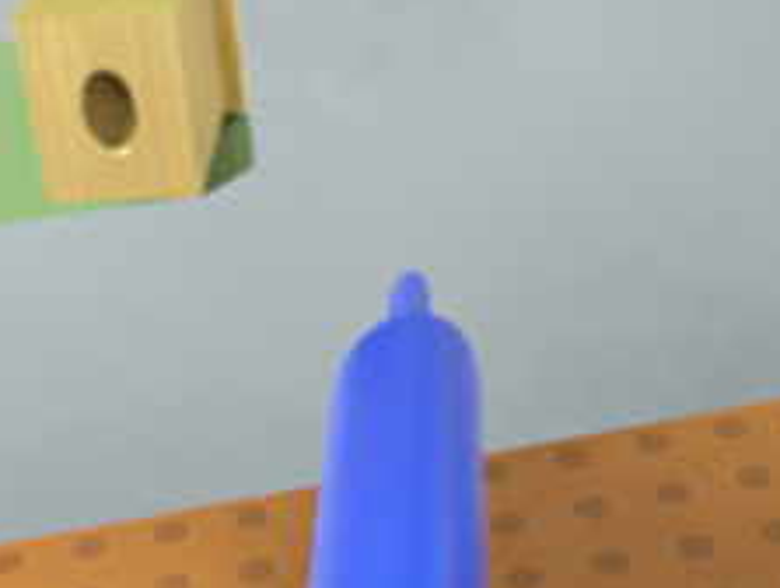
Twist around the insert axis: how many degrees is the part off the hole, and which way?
16°, clockwise
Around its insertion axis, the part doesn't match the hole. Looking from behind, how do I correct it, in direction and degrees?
Counter-clockwise by 16°
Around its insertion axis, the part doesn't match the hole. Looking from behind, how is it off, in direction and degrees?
Clockwise by 16°
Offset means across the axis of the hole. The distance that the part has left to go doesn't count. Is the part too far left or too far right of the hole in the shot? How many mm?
Right, 26 mm
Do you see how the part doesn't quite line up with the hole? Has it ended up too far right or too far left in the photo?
It's ended up too far right.
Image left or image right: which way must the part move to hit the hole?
Image left
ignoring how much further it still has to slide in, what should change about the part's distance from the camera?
make it closer
